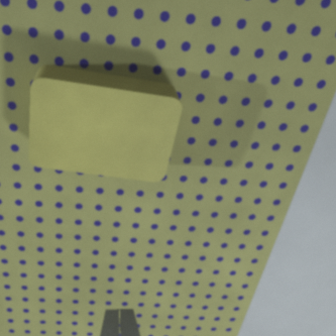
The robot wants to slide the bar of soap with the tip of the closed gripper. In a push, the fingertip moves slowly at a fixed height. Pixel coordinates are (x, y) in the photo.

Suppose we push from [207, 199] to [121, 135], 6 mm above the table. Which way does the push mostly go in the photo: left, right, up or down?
left

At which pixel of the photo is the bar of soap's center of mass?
[103, 125]

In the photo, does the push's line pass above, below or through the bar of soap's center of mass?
Through it

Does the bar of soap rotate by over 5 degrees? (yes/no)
no
